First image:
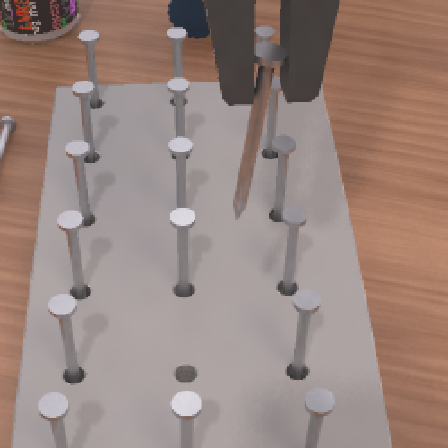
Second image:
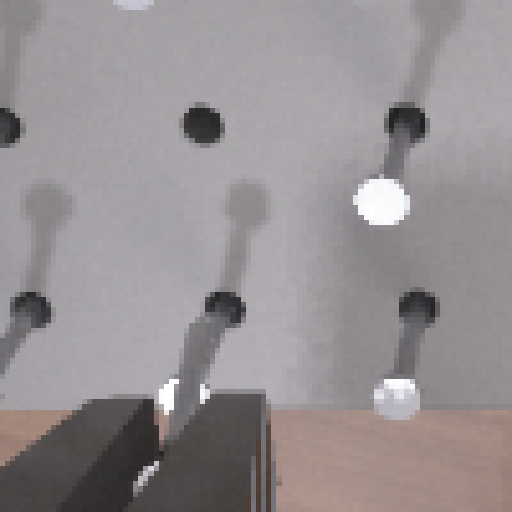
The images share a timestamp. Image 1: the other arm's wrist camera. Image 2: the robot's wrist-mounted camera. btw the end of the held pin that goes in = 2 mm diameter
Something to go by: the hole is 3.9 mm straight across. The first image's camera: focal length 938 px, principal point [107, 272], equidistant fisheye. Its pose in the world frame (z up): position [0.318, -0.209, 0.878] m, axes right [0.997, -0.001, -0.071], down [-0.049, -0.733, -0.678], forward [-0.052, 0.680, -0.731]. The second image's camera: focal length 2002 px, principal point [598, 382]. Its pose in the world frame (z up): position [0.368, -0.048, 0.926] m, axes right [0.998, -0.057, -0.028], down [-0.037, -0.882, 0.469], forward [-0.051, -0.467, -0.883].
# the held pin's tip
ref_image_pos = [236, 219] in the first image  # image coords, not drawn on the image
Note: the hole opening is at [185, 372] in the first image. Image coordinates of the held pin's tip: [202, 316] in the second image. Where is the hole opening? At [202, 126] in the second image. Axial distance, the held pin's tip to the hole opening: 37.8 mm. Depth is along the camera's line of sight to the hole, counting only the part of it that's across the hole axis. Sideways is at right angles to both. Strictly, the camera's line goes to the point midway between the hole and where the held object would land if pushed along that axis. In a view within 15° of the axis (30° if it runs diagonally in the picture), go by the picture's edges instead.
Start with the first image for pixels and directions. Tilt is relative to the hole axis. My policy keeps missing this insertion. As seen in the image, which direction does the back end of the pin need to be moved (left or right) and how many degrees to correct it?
Left, 7 degrees
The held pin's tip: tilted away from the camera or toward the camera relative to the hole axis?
Toward
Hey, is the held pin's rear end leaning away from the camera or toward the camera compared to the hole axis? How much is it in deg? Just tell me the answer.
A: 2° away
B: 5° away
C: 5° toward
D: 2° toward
A
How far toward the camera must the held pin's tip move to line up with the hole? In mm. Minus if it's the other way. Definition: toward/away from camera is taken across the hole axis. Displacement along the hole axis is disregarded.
-1
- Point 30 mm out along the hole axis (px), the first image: [183, 251]
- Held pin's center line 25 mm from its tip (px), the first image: [265, 71]
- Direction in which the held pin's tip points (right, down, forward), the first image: [-0.06, 0.70, 0.71]
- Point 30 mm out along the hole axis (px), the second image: [128, 257]
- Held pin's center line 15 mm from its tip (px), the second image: [186, 402]
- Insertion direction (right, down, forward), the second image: [0.03, -0.47, 0.88]
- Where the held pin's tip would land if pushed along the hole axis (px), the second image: [283, 141]
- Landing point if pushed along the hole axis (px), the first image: [229, 379]
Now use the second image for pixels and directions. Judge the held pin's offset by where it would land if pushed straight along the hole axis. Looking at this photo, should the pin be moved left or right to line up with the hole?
It should be moved left.
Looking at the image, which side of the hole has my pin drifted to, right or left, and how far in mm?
Right, 7 mm
